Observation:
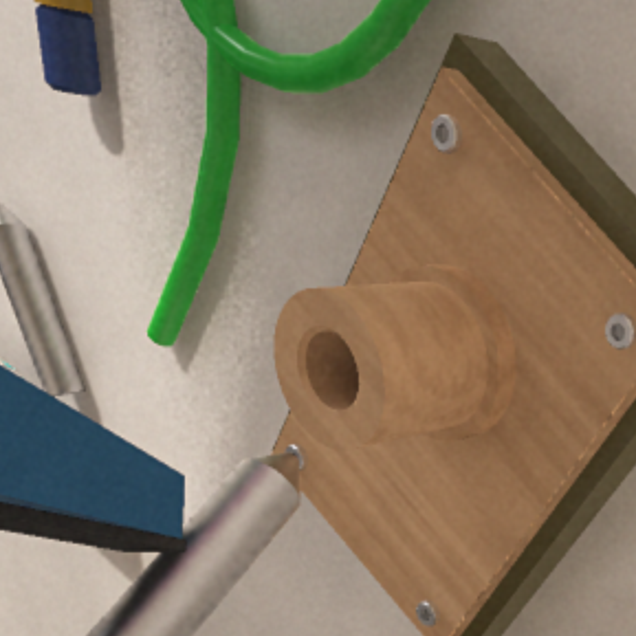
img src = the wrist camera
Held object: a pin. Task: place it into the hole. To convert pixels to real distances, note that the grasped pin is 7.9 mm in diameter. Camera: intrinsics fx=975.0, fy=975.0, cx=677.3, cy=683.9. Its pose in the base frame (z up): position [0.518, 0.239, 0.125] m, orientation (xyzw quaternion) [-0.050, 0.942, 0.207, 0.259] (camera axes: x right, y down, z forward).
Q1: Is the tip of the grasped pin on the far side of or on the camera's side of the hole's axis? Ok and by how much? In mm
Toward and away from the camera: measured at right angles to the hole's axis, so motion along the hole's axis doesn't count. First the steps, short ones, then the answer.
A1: Tip at (292, 458), hole at (327, 371)
Gap along the axis ≈ 12.3 mm
Pushed straight in, it lands at (370, 440)
Its miss has a component of 23.2 px towards the camera
Scale that way ≈ 5.21 px/mm
Offset = 23.2 / 5.21 = 4.5 mm
Final answer: Camera's side, 4.5 mm

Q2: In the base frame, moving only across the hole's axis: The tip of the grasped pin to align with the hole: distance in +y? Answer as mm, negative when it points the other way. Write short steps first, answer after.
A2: Move down in the image ≈ -9.2 mm, along [-0.18, 0.98, 0.00]
Move away from the camera ≈ 4.5 mm, along [0.98, 0.18, 0.00]
y: -9.2 × 0.98 + 4.5 × 0.18 = -8.2 mm
Final answer: -8.2

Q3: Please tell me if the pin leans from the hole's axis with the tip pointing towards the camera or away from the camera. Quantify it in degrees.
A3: Towards, 2°

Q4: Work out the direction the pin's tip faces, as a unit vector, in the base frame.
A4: [0.07, -0.50, -0.86]

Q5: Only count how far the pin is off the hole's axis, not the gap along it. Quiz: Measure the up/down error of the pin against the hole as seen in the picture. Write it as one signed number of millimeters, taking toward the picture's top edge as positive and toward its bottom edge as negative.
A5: -9.2 mm

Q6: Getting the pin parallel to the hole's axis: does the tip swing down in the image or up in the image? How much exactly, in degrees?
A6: Down, 30°

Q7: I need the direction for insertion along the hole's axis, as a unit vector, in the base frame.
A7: [0.00, 0.00, -1.00]

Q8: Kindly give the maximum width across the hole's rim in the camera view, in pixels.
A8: 81 px

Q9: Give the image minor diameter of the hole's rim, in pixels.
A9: 50 px

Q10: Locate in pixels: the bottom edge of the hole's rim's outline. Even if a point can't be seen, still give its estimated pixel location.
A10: (338, 410)

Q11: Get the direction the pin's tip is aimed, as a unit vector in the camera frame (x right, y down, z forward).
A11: [0.37, -0.78, 0.50]

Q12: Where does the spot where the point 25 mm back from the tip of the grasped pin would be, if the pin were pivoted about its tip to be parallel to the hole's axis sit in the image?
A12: (87, 504)
